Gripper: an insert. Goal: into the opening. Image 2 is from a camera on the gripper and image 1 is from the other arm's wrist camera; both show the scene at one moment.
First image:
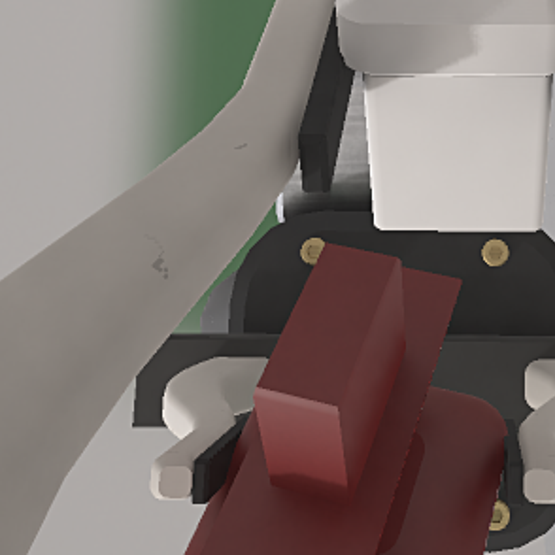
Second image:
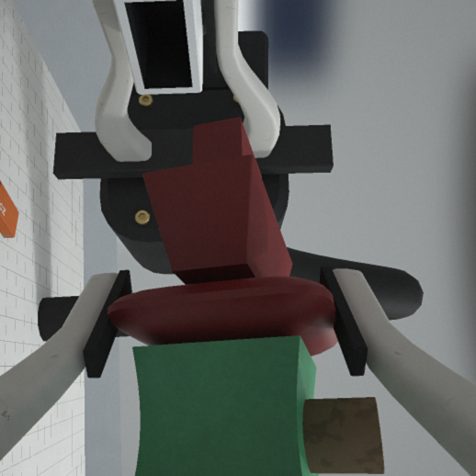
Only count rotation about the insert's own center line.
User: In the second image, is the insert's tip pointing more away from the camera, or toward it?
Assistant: Away

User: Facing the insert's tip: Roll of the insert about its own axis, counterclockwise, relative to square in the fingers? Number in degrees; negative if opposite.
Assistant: -13.9

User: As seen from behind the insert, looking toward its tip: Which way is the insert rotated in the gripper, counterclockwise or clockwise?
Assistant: Counterclockwise

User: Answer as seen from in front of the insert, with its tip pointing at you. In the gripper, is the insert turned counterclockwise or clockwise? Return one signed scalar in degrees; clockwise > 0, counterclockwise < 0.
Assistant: +13.9

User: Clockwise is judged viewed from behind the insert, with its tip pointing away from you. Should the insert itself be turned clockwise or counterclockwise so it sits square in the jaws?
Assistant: Clockwise
